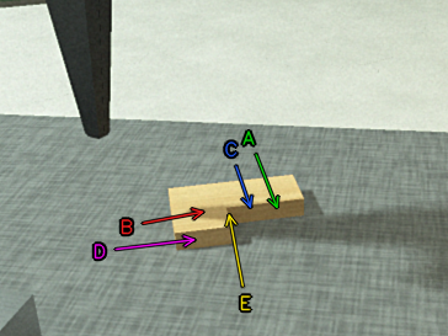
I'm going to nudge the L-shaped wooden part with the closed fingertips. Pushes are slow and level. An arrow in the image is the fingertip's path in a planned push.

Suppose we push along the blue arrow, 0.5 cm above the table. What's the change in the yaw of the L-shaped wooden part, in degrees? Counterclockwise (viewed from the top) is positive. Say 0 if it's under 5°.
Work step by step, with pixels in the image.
The push goes from (236, 166) to (250, 206).
In the image, it goes mostly down.
The center of mass is at (228, 207).
The push's line passes right of the center of mass.
Pushing down, right of the center of mass, turns it clockwise.
Answer: -31
